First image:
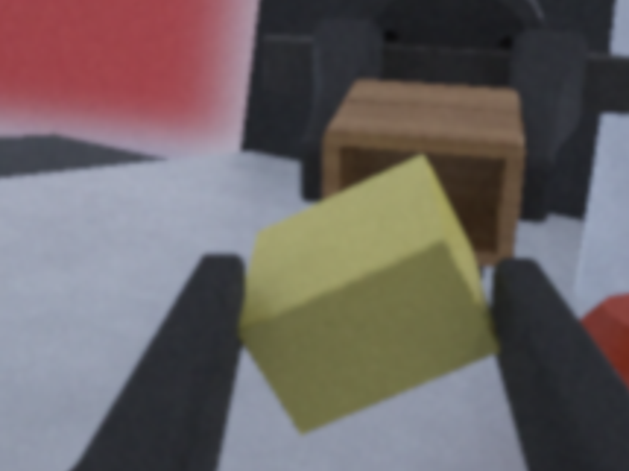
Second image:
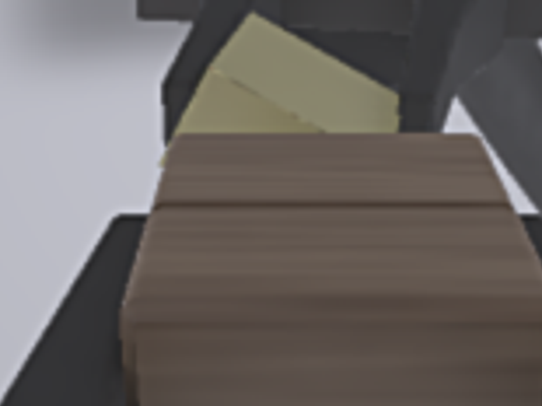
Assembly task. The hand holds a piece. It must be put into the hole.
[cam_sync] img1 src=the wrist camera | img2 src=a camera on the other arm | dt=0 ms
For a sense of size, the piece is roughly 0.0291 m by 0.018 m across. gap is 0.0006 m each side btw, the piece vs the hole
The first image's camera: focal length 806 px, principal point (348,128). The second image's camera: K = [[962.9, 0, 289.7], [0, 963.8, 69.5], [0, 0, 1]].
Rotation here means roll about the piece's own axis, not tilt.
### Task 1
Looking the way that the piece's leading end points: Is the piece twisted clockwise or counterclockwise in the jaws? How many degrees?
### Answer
counterclockwise, 28 degrees
